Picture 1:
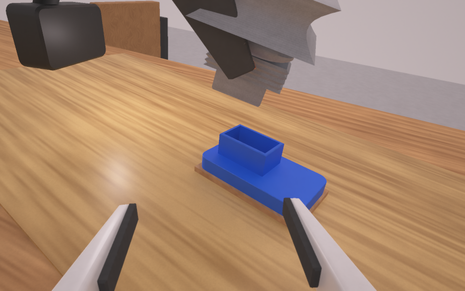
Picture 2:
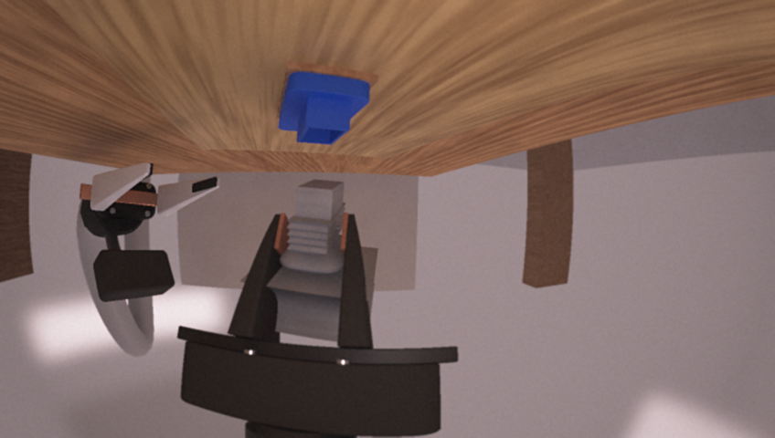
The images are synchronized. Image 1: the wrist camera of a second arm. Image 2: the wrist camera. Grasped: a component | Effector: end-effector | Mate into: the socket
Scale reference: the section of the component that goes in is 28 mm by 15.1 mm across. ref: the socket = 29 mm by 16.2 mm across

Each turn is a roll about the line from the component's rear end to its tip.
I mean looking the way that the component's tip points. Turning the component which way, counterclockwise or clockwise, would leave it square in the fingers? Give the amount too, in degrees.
clockwise, 1°
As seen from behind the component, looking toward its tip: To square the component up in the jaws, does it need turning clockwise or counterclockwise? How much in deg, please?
clockwise, 1°
